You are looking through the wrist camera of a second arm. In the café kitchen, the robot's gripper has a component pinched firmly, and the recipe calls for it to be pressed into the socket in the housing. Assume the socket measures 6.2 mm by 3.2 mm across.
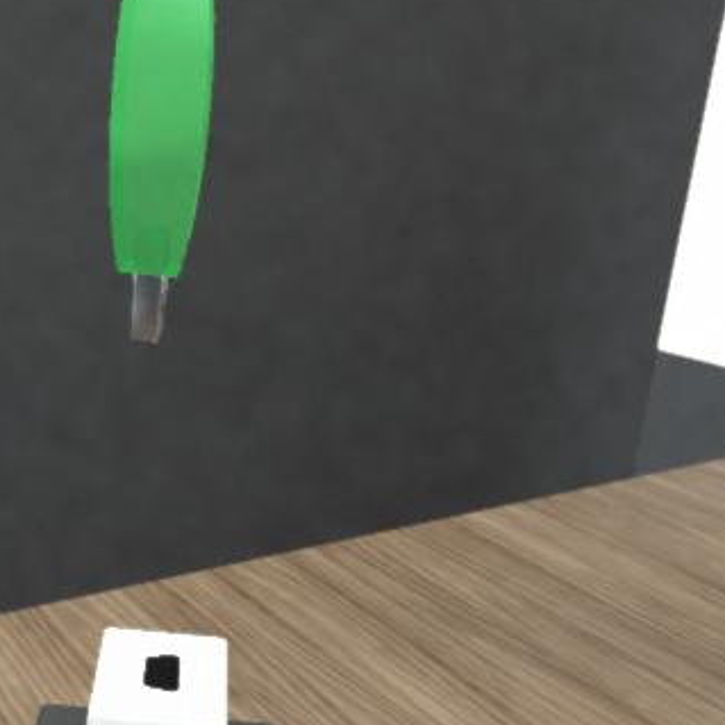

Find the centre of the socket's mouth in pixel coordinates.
[162, 672]
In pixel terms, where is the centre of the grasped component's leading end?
[146, 333]
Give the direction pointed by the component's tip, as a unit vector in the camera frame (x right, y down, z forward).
[-0.09, 0.91, 0.40]
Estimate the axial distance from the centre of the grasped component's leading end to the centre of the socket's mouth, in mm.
27.6 mm
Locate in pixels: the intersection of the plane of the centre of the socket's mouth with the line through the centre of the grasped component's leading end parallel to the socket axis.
[124, 618]
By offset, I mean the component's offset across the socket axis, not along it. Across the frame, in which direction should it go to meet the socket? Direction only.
right
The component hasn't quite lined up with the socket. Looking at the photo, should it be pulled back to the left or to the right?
It should be pulled back to the right.
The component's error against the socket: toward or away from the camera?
Away
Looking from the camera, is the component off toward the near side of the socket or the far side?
Far side
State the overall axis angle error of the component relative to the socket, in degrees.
0°
